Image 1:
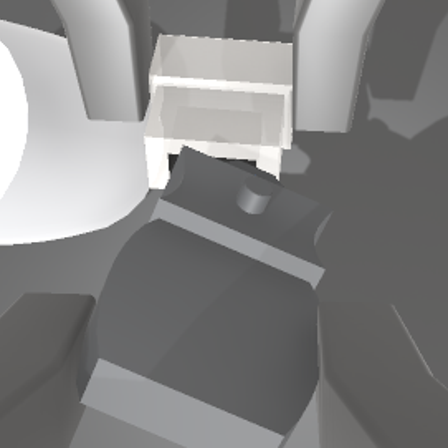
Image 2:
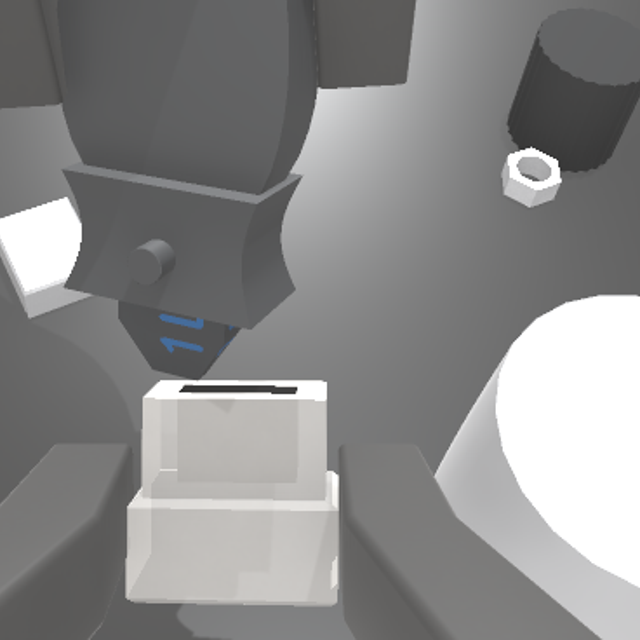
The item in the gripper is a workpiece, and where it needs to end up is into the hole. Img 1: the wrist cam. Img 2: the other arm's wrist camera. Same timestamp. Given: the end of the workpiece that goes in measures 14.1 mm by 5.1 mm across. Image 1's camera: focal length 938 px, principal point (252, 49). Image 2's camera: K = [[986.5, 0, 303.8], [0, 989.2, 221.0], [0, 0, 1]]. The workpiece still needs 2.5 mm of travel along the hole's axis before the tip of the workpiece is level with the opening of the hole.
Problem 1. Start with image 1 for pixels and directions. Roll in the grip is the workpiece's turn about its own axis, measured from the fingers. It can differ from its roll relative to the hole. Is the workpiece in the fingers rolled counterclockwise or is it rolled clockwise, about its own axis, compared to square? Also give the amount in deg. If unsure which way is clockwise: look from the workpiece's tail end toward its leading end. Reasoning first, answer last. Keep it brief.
Across its leading end, its midline runs from (236, 165) to (271, 180)
Square in the fingers, that would run from (234, 171) to (272, 174)
So it's rolled about 21° clockwise
Answer: clockwise, 21°
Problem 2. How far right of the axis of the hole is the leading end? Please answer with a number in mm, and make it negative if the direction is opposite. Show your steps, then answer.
Leading end at (253, 172), hole at (212, 168)
Gap along the axis ≈ 2.5 mm
Pushed straight in, it lands at (255, 160)
Its miss has a component of 41.6 px right
Scale that way ≈ 6.12 px/mm
Offset = 41.6 / 6.12 = 6.8 mm
Answer: 6.8
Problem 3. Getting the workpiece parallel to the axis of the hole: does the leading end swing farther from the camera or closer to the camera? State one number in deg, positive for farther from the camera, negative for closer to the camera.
-17
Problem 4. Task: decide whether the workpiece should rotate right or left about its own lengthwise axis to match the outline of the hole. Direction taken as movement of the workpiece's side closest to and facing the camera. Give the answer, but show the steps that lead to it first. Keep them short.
Across its leading end, its midline runs from (236, 165) to (271, 180)
Matched to the hole, that would run from (234, 170) to (272, 175)
So it's rolled about 19° right
Answer: left
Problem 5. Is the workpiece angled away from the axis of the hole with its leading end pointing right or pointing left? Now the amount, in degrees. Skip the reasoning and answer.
right, 6°
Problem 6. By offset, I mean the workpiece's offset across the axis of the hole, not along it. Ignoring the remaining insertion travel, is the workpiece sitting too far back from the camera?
No.
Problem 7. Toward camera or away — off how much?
3.3 mm toward the camera.
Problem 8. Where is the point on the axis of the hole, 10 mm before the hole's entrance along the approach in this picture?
(204, 216)
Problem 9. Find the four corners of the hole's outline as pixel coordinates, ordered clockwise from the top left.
(167, 153), (256, 160), (255, 182), (169, 175)
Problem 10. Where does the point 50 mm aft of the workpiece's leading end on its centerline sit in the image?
(184, 406)
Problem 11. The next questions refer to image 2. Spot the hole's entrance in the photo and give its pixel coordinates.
(239, 389)
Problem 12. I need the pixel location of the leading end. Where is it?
(179, 371)
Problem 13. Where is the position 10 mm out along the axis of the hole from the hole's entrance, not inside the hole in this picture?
(239, 308)
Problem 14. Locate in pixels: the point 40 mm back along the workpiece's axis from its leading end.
(187, 41)
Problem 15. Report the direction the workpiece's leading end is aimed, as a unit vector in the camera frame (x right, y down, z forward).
[-0.06, 0.95, 0.31]
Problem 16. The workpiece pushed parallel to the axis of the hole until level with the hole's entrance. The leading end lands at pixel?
(179, 392)
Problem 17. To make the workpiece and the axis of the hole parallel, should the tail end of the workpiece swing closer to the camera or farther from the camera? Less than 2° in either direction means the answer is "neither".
farther
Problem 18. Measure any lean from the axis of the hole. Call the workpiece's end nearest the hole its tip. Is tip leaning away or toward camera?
away
